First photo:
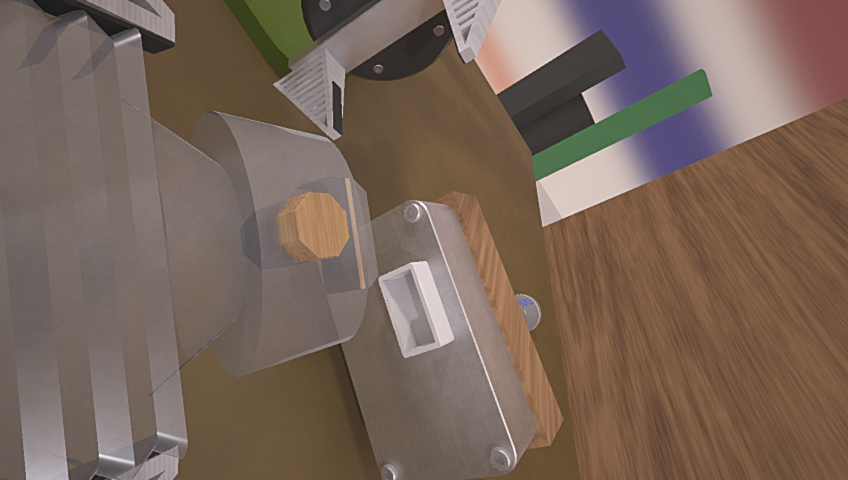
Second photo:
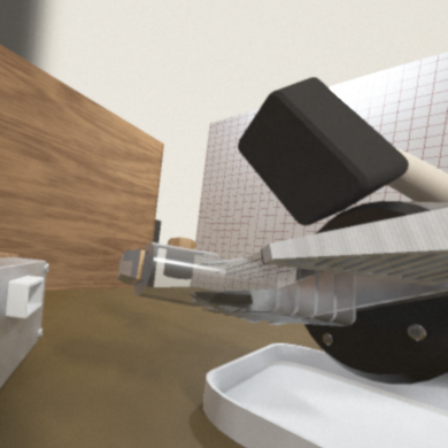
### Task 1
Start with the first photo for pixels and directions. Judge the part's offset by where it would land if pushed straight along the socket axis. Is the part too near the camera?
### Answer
Yes
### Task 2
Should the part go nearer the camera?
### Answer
No
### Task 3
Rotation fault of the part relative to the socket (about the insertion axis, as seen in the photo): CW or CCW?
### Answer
CW
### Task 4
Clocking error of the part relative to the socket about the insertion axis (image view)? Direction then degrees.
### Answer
CW 13.0 deg
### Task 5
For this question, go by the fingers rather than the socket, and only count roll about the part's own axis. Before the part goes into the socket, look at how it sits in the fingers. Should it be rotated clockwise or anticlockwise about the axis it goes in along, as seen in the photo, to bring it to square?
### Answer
It should be rotated clockwise.
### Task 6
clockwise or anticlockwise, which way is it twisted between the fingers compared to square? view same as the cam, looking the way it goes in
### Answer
anticlockwise
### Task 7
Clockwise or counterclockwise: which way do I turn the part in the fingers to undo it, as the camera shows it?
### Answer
clockwise
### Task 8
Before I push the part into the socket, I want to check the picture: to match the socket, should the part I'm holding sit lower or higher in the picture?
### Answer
lower
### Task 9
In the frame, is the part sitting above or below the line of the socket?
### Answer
Above
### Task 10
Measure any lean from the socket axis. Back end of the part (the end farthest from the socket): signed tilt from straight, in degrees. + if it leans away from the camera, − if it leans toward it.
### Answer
4.0°
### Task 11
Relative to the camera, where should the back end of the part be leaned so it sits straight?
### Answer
Toward the camera
